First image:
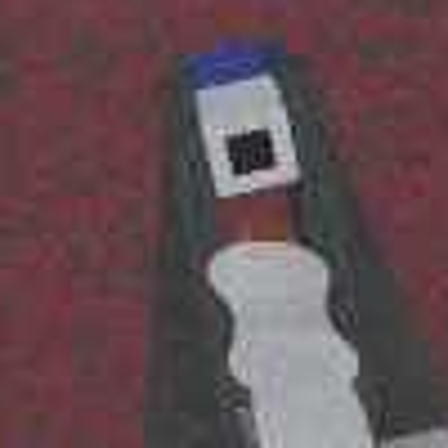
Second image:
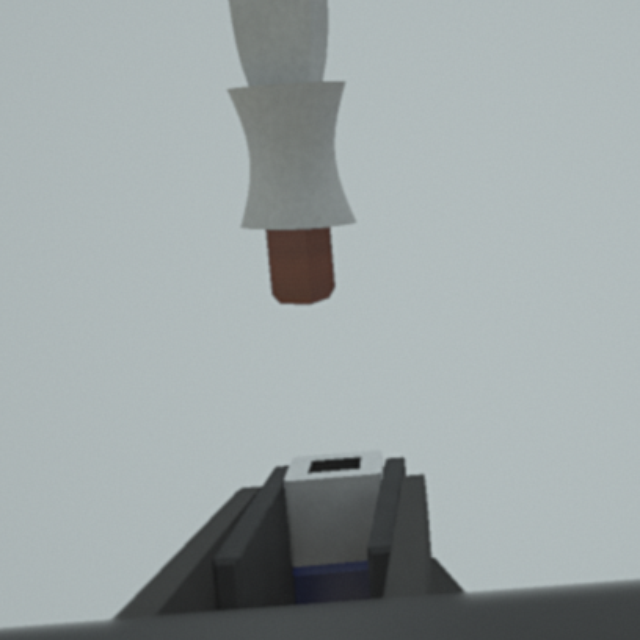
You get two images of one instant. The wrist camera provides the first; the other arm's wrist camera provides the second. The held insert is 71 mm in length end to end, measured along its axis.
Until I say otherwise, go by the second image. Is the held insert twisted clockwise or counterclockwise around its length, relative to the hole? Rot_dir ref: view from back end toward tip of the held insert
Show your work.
Across its tip, its midline runs from (290, 301) to (319, 301)
Matched to the hole, that would run from (287, 302) to (322, 300)
So it's rolled about 29° clockwise
Answer: clockwise
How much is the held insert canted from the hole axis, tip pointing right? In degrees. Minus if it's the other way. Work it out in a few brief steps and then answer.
Tip at (304, 301)
30 mm back along its center line: (281, 35)
If it were straight, that would be at (282, 38)
The difference has a component of 1.2 px left
At about 9.09 px/mm, that's 1.2 / 9.09 = 0.1 mm
Its back end leans asin(0.1 / 30) = 0° that way
Answer: 0
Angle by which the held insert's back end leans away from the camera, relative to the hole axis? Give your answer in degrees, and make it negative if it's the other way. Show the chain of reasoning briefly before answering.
If it were straight, the held insert would be seen about 85° from end-on
It's seen about 80° from end-on
Its back end leans 85 - 80 = 5° toward the camera, so its tip points away from the camera
Answer: -5
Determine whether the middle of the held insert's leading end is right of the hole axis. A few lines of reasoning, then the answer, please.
Tip at (304, 301), hole at (335, 464)
Gap along the axis ≈ 19.6 mm
Pushed straight in, it lands at (318, 465)
Its miss has a component of 16.7 px left
Scale that way ≈ 8.59 px/mm
Offset = 16.7 / 8.59 = 1.9 mm
Answer: no
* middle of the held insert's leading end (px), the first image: (257, 231)
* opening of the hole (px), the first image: (251, 152)
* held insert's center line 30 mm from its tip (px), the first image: (303, 397)
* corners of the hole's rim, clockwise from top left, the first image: (223, 137), (269, 126), (278, 167), (233, 177)
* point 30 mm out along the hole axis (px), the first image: (287, 274)
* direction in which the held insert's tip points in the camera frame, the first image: [-0.21, -0.59, 0.78]
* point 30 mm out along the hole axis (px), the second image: (314, 210)
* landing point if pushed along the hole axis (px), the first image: (236, 155)
